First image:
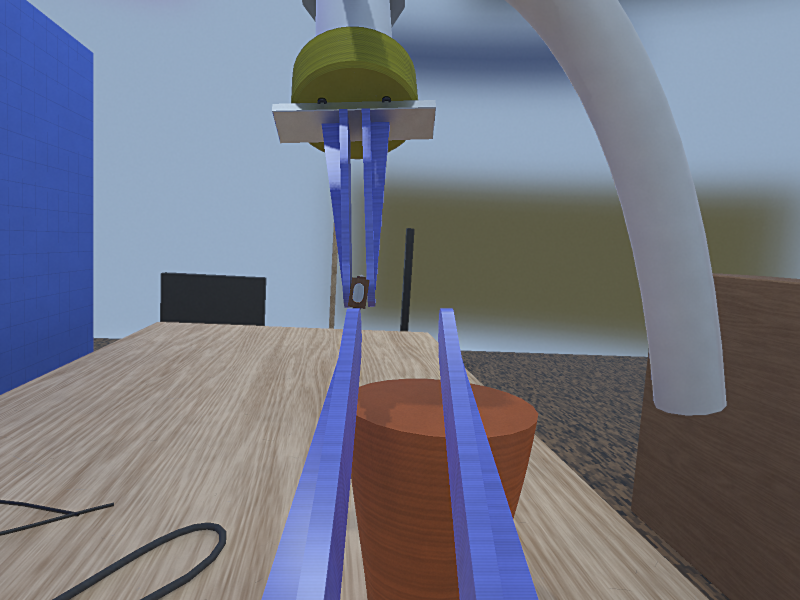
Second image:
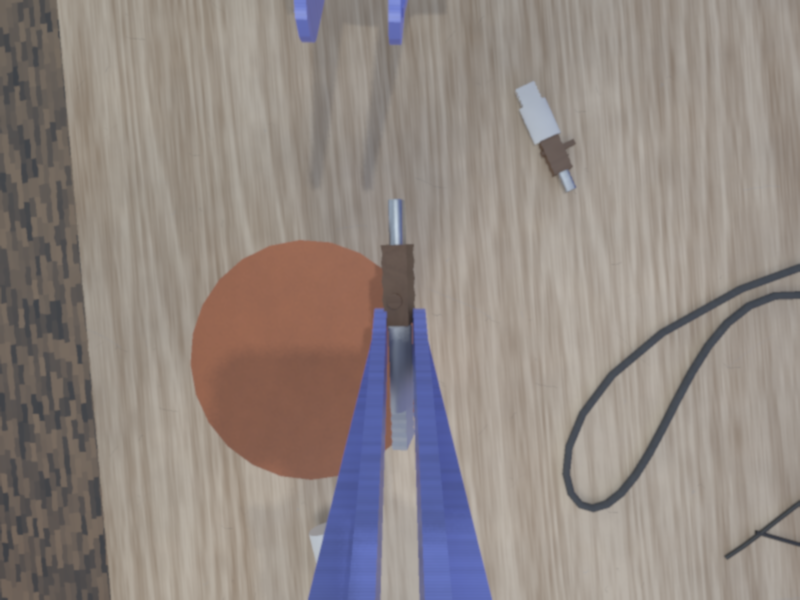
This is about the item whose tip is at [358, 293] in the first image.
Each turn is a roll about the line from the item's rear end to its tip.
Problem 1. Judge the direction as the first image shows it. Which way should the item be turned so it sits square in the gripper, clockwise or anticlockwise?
anticlockwise
